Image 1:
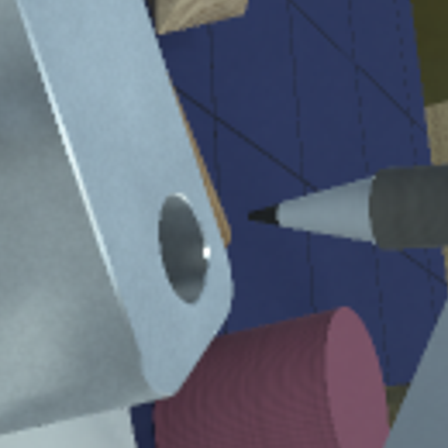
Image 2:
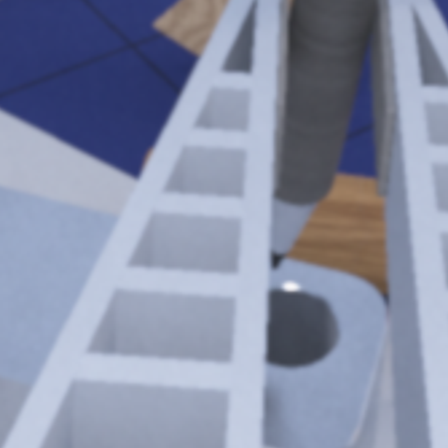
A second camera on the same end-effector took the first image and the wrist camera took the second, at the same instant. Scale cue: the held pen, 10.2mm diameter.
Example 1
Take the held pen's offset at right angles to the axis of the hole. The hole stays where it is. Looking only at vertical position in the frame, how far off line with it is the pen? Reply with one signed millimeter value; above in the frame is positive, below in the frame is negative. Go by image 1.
+2.0 mm
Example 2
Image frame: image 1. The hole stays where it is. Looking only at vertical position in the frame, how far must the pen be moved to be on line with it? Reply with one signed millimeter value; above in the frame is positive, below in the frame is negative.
-2.0 mm
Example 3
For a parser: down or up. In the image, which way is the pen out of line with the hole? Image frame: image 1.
up
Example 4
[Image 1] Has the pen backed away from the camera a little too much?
No
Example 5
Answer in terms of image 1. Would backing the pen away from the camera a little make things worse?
No
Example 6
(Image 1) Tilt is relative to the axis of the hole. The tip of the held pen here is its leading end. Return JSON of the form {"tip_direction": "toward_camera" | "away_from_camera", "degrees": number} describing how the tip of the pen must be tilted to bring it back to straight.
{"tip_direction": "toward_camera", "degrees": 5}
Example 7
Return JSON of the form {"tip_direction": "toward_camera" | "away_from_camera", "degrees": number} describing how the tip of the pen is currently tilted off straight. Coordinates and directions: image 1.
{"tip_direction": "away_from_camera", "degrees": 5}
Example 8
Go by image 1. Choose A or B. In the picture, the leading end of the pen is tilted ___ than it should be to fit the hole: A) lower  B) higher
B
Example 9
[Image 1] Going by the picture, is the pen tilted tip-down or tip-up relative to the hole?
tip-up
